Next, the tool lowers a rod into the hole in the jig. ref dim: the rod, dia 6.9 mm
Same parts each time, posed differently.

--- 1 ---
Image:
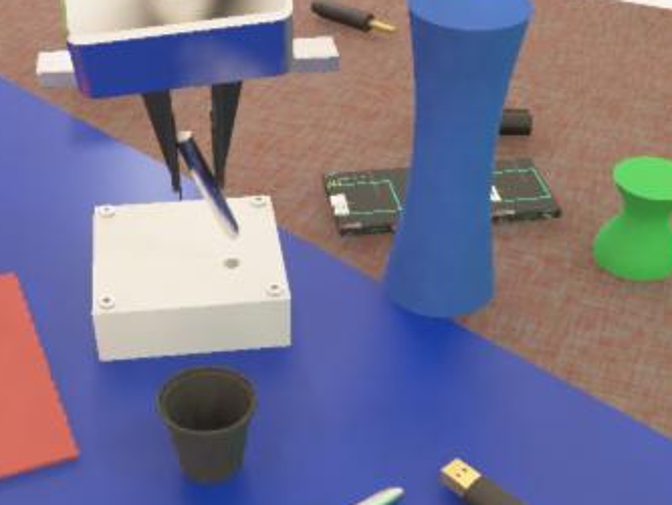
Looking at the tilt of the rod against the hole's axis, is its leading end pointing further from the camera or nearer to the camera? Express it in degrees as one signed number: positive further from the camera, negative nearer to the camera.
+1

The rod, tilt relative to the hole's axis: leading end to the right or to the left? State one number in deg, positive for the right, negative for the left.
+21

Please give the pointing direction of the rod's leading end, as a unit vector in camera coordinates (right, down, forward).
[0.35, 0.66, 0.66]

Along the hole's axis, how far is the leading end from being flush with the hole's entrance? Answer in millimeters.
11.9 mm

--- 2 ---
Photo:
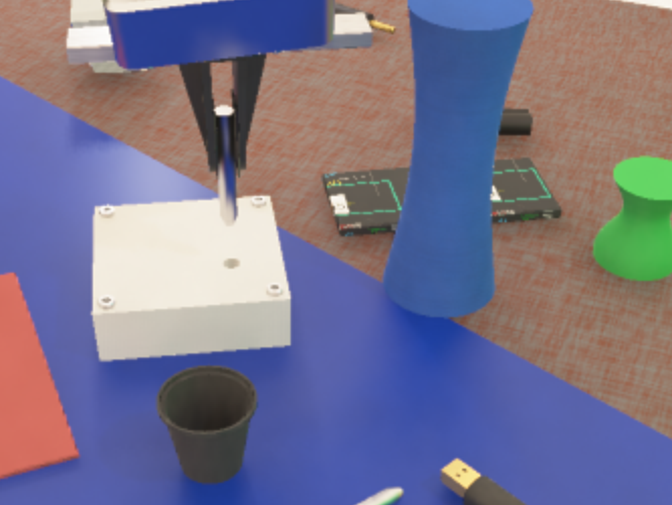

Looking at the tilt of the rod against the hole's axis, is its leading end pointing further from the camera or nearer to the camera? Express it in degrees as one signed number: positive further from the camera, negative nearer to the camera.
0

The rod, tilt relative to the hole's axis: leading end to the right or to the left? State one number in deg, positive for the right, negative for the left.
0

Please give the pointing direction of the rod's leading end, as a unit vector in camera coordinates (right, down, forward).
[-0.01, 0.73, 0.68]

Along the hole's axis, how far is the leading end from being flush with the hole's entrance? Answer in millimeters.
18.6 mm

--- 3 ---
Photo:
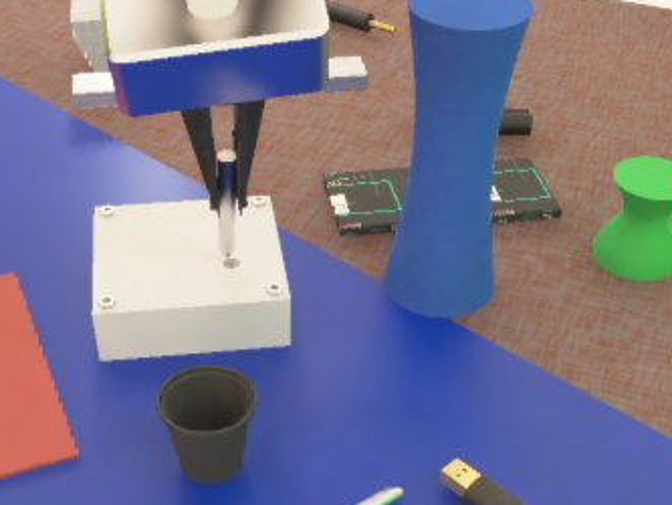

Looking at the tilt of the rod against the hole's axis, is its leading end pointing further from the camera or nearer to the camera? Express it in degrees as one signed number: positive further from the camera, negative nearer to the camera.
+7

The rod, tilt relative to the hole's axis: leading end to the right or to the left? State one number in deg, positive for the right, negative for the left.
-2

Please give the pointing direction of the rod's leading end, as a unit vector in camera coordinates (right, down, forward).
[-0.06, 0.65, 0.76]

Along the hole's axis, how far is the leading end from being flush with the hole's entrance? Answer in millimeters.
2.9 mm

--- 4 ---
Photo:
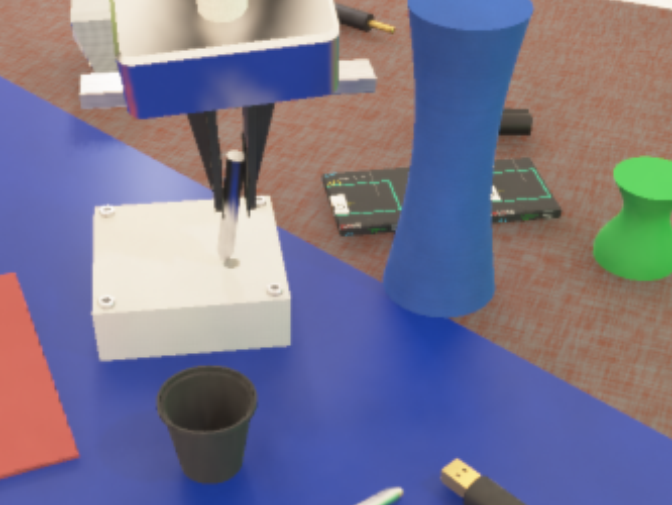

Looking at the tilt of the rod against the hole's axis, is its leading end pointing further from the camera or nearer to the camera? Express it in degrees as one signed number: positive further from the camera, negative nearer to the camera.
+4

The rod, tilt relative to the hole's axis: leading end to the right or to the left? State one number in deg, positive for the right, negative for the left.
-8

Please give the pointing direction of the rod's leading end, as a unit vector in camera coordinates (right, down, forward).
[-0.15, 0.69, 0.71]

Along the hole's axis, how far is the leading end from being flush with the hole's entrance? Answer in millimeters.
2.7 mm

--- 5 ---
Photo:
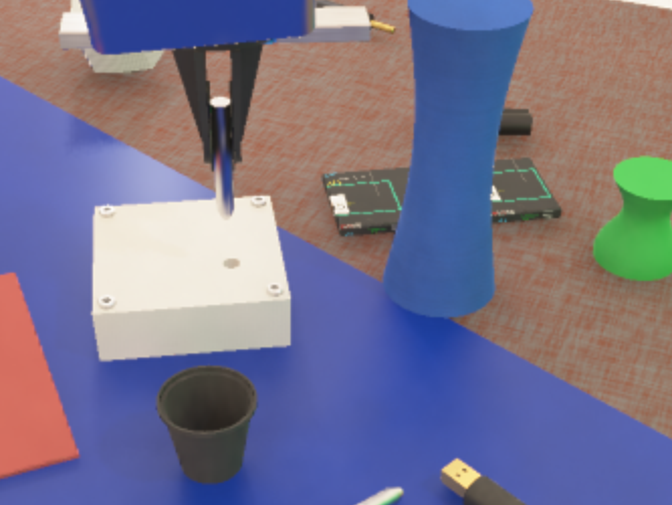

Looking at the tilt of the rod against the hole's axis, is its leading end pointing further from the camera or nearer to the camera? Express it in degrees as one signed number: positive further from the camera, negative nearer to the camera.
0

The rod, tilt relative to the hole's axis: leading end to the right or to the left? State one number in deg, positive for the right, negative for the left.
0

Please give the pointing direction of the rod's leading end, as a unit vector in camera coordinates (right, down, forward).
[-0.01, 0.73, 0.68]

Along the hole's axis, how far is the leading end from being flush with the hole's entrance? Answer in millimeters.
23.6 mm

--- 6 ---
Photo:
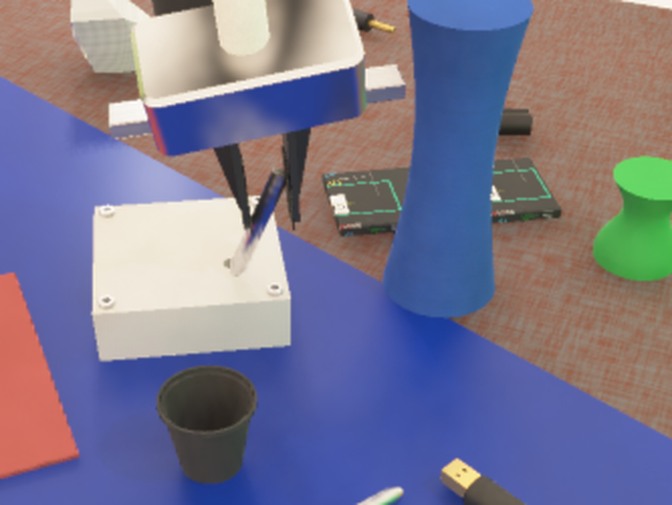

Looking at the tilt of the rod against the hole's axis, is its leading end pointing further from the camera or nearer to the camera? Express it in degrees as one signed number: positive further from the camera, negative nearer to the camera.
-1

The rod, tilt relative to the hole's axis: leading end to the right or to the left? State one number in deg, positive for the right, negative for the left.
-23

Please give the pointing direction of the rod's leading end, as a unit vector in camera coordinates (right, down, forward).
[-0.40, 0.71, 0.58]

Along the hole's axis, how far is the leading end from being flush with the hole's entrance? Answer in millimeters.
0.9 mm

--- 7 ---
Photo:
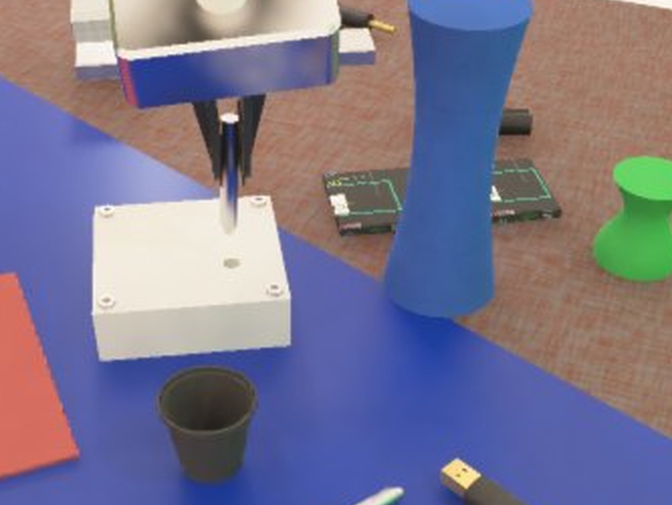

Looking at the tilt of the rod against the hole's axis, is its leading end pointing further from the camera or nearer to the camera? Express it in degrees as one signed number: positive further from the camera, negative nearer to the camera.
-4

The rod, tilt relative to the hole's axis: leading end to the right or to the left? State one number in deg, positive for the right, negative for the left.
-3

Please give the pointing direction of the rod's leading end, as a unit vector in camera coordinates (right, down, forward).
[-0.05, 0.78, 0.62]

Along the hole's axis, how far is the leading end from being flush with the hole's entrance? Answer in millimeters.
12.2 mm

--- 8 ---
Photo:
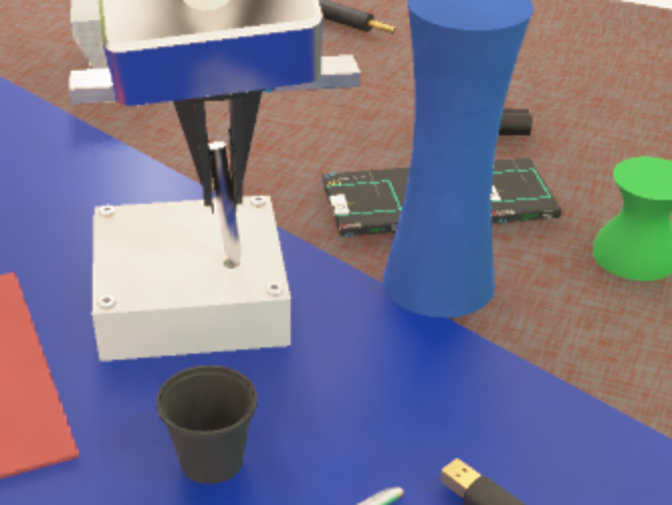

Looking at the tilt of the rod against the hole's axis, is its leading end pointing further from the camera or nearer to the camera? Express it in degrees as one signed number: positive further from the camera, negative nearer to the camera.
-12

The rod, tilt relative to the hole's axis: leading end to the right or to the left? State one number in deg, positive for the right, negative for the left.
+6

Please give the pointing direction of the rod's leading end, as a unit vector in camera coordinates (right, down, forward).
[0.11, 0.85, 0.52]

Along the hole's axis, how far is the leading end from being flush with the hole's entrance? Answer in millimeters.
0.6 mm
